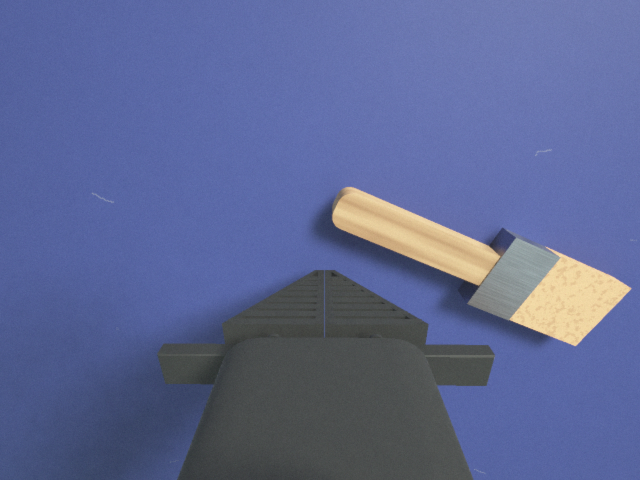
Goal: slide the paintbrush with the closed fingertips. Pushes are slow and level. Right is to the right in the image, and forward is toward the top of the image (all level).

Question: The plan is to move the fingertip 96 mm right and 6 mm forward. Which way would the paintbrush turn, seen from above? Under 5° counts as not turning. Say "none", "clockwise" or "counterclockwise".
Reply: none
